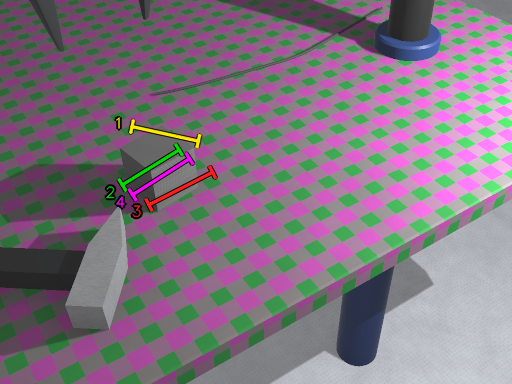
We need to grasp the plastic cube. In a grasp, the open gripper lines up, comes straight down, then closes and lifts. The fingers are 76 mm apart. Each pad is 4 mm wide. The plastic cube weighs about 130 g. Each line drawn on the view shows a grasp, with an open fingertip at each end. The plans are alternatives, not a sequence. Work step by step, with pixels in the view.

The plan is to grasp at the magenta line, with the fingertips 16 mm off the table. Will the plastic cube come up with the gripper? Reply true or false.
Open fingertips: (132, 194) and (189, 158)
Way in: clear.
The fingers overlap it by 36 mm from their tips.
Width at the pads: 52 mm
Once gripped, the pads press on it head-on.
Weight: about 130 g
Center of mass: (159, 167), 1 mm horizontally from the middle of where it's gripped
The pads can hold that.
Answer: true

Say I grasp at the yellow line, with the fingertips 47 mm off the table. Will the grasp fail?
Open fingertips: (132, 126) and (198, 141)
Way in: clear.
The fingers overlap it by 5 mm from their tips.
They meet a corner or a slope.
That's too steep for friction to hold.
Answer: Yes.
